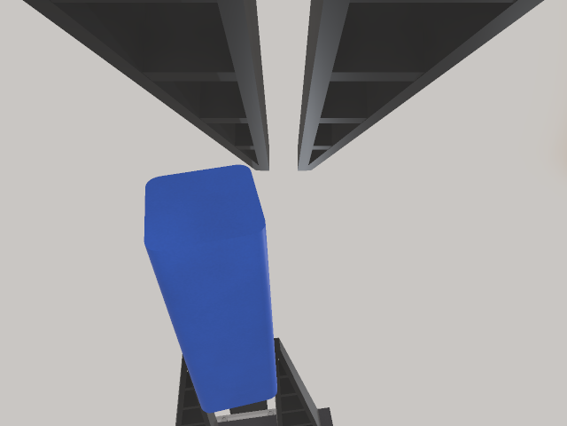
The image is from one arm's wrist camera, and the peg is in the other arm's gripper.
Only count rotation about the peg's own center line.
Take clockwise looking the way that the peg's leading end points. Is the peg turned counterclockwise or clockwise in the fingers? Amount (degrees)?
Clockwise, 6°
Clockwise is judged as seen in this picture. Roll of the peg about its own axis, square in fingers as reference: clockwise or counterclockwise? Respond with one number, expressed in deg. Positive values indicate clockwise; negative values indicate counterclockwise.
-6
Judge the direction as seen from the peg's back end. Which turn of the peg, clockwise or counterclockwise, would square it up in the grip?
Counterclockwise
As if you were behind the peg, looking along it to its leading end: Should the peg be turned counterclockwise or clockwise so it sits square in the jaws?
Counterclockwise
